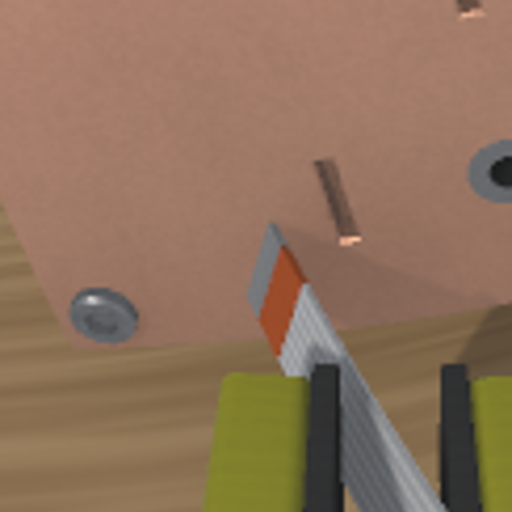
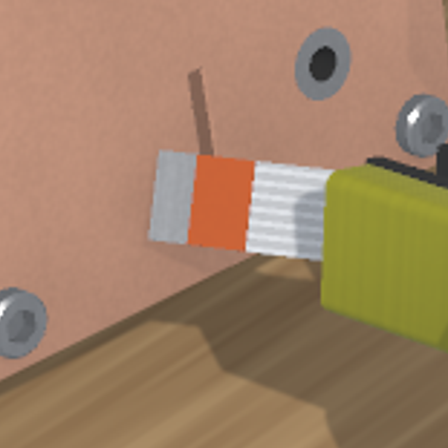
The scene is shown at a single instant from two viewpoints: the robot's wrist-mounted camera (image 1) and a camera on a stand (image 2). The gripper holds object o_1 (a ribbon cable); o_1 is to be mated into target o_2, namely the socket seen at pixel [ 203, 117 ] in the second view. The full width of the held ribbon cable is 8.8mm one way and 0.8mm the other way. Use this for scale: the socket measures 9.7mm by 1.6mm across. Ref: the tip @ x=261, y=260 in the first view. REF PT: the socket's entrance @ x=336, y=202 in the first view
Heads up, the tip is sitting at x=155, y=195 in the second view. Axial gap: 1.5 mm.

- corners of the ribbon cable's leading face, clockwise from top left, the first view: x=268, y=222, x=276, y=223, x=254, y=295, x=246, y=295
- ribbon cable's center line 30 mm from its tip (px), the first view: x=377, y=473
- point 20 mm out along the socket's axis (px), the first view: x=329, y=350
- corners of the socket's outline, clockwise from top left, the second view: x=189, y=75, x=202, y=69, x=216, y=159, x=204, y=165
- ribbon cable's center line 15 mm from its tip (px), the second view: x=300, y=212
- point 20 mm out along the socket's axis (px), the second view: x=349, y=166
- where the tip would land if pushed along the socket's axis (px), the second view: x=145, y=191
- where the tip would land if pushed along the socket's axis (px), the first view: x=262, y=250

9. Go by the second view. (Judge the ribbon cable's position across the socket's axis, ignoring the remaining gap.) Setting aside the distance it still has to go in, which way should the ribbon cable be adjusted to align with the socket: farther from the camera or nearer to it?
Farther

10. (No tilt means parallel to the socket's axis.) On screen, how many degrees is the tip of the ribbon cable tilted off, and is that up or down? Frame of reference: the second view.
11°, down

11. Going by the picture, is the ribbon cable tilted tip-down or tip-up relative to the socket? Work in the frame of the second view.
tip-down

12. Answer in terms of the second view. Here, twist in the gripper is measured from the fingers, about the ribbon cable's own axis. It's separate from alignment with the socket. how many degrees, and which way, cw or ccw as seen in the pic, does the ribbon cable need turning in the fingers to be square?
17° ccw

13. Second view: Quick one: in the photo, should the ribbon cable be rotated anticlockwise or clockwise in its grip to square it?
It should be rotated anticlockwise in its grip.

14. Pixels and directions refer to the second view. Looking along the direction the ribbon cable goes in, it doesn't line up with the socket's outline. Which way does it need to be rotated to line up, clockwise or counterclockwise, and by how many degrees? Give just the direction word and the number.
counterclockwise 30

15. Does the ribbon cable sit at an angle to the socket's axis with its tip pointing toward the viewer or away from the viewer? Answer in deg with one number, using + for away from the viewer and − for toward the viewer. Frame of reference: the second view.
-18

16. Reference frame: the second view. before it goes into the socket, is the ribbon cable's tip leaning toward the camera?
yes

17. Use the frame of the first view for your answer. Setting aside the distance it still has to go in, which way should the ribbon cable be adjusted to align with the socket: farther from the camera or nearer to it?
Nearer

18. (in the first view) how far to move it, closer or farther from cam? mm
closer, 7 mm
